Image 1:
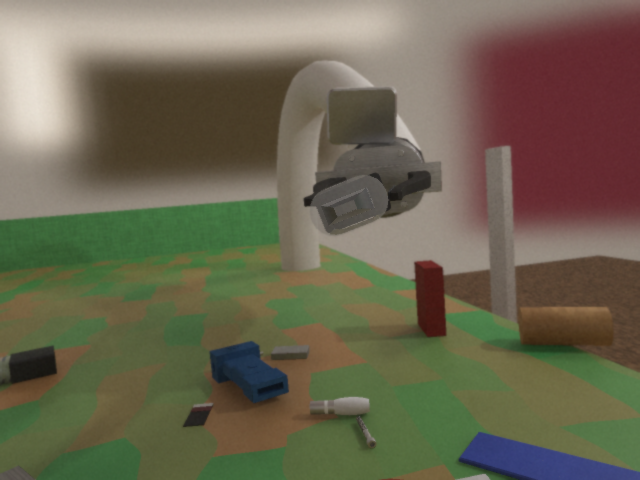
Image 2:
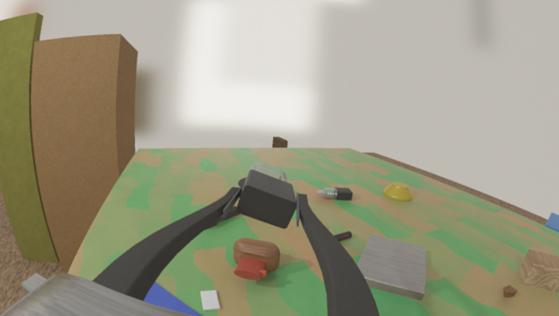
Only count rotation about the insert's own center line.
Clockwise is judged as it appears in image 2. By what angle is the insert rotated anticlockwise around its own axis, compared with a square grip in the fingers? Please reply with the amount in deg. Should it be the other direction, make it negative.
-17.6
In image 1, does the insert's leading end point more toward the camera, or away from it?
toward
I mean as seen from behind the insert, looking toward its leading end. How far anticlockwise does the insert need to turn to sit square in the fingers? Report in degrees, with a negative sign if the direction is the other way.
17.6
